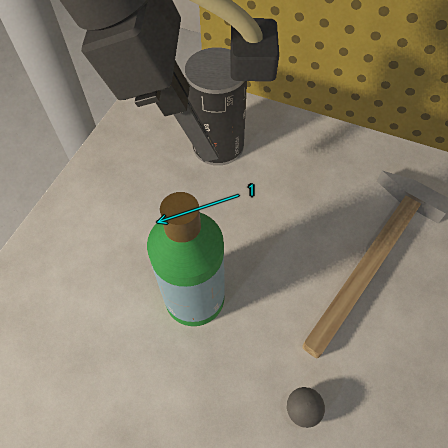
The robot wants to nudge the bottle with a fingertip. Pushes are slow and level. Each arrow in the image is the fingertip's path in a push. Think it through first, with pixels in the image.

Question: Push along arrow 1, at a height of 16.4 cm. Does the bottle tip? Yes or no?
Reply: Center of mass: (189, 268)
Path: (238, 195) to (158, 222)
The push is 16.4 cm up, and the edge of the base is 3.1 cm past the center of mass.
Tipping takes table friction over about 0.2, and most tables have more.
Answer: Yes
